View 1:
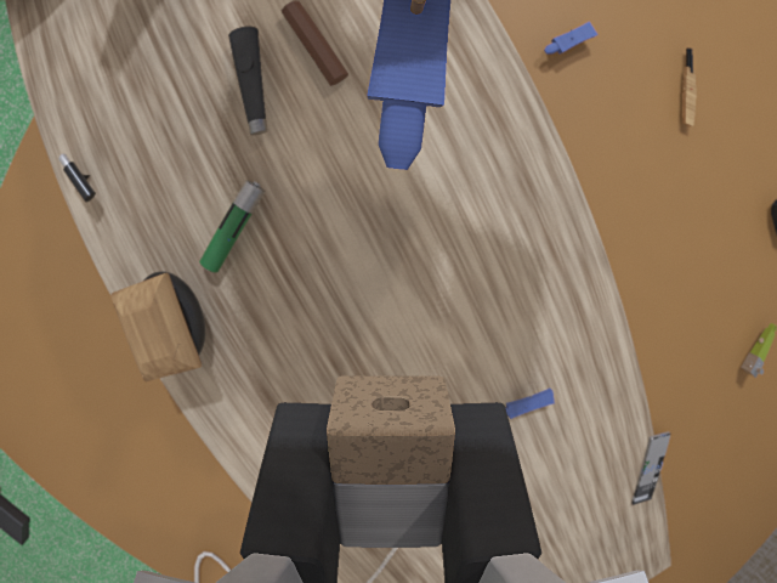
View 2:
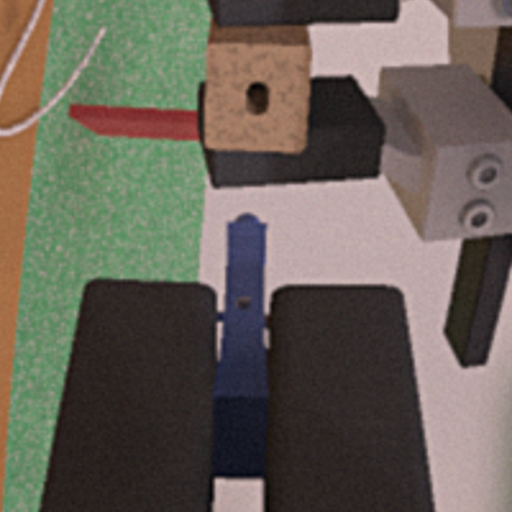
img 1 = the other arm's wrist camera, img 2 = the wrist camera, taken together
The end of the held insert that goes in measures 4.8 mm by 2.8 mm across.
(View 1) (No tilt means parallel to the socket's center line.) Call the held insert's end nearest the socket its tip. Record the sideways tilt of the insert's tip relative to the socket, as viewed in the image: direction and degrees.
Left, 6.3°
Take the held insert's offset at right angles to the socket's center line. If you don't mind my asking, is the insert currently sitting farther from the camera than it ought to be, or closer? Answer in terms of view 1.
farther
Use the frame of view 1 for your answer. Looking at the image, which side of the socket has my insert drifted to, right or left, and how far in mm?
Right, 0.7 mm
